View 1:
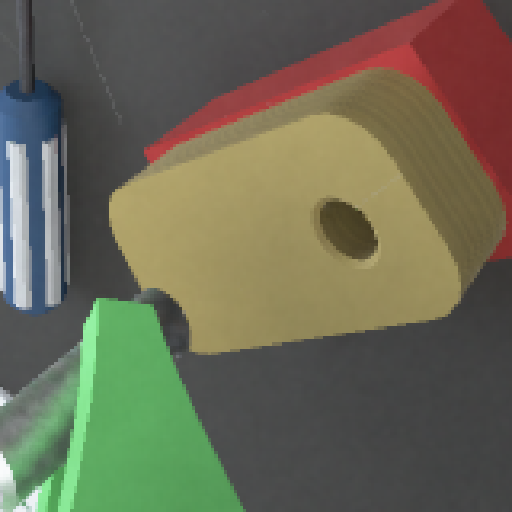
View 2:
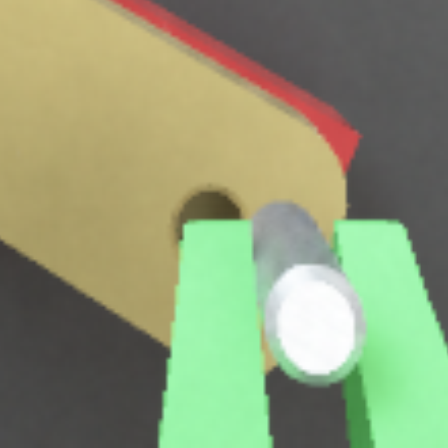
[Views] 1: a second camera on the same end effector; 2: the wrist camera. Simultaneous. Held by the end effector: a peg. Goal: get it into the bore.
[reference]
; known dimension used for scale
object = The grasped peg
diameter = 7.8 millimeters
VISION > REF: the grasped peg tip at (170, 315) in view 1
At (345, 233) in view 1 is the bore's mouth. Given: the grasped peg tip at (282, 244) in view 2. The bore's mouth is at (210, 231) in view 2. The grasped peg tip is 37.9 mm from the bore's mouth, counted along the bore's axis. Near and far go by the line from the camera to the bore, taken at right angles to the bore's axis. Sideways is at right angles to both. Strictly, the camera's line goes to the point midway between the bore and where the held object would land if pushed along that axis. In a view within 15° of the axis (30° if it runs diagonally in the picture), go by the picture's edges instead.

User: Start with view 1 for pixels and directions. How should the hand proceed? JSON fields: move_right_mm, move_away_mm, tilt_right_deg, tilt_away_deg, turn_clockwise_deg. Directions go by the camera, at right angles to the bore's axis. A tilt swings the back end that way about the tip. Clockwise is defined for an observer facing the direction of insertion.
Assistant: {"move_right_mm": 7.6, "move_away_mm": 4.5, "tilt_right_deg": 2, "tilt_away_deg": -1, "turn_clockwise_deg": 0}
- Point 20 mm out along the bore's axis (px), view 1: (275, 308)
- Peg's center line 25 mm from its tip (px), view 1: (21, 444)
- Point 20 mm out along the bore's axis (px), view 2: (218, 275)
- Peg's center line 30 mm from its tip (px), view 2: (316, 326)
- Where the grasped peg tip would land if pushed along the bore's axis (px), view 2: (253, 170)
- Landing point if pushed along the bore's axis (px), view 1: (319, 173)
